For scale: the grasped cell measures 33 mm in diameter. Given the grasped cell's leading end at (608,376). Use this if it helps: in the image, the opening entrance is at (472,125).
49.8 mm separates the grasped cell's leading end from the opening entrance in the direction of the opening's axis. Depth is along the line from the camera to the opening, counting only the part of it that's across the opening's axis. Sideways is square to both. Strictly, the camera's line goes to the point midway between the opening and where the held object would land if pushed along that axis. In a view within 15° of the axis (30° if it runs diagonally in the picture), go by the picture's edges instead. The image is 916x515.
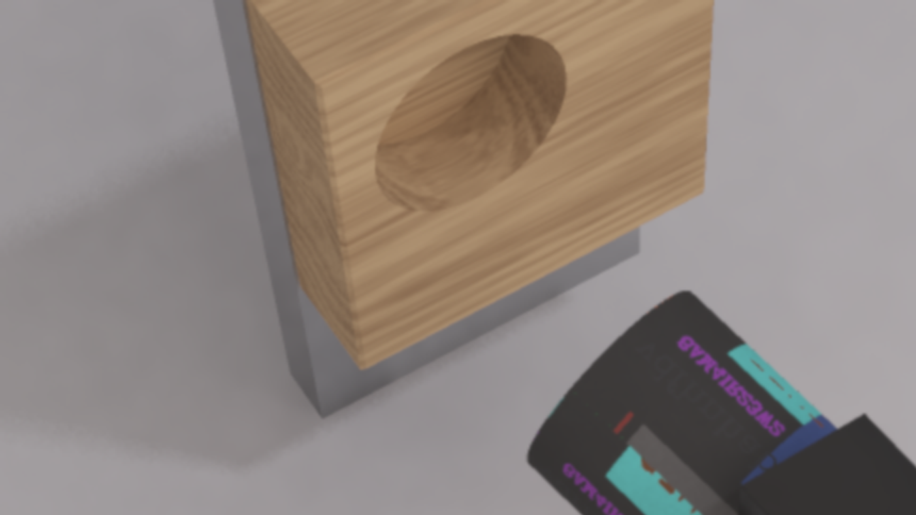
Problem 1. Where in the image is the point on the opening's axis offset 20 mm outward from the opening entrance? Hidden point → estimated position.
(542,212)
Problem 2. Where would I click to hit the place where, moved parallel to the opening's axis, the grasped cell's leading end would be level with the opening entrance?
(426,147)
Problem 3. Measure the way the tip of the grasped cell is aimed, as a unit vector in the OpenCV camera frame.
[-0.71, -0.69, 0.17]
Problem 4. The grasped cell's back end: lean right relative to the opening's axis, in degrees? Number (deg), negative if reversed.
7.6
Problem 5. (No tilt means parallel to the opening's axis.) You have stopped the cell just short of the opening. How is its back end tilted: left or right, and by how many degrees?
Right, 7.6°
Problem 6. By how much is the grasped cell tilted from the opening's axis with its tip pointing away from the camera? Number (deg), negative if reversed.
-18.5
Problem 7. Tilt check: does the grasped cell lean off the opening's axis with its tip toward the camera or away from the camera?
toward
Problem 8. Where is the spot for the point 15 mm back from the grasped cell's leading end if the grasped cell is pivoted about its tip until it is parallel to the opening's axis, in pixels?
(668,451)
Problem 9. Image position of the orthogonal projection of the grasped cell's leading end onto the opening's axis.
(655,351)
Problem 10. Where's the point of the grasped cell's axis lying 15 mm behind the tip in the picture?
(685,450)
